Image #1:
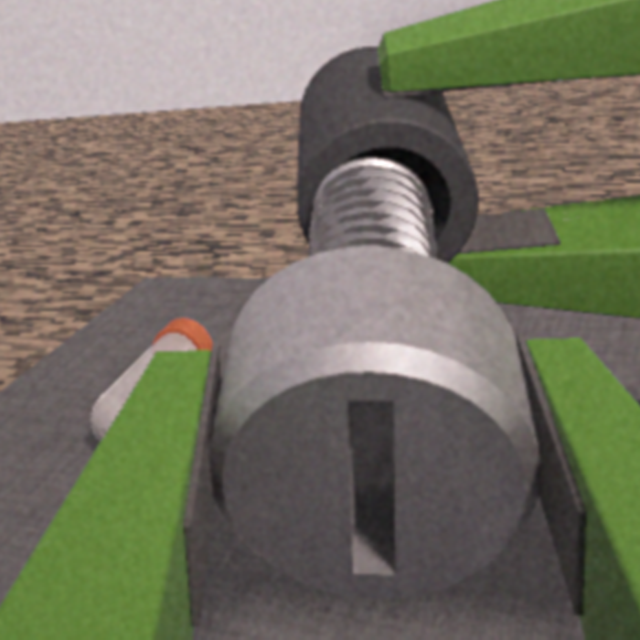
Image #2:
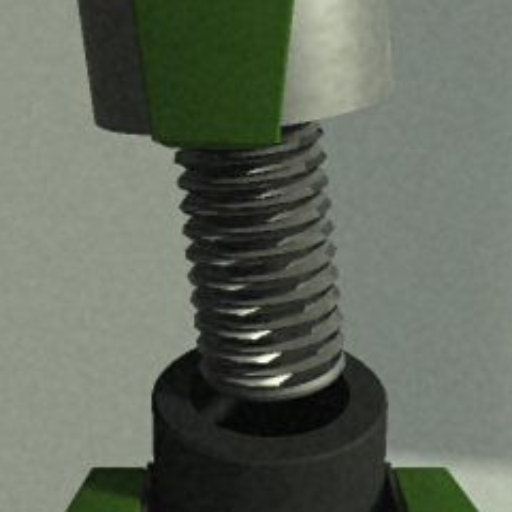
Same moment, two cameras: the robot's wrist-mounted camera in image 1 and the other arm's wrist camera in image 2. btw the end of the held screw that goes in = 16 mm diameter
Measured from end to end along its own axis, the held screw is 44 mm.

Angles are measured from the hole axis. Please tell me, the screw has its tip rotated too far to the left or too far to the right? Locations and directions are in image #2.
Too far to the right.
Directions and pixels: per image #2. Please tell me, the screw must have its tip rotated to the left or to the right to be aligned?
To the left.
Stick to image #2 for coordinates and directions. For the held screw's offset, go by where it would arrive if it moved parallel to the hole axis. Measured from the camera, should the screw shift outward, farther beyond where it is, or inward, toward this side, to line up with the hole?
Inward
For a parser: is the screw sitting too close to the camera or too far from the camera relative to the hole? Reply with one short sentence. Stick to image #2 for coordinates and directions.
It is too far from the camera.
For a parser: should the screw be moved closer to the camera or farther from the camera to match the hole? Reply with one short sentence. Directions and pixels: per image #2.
It should be moved closer to the camera.
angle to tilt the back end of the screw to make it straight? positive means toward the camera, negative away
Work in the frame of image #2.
+4°
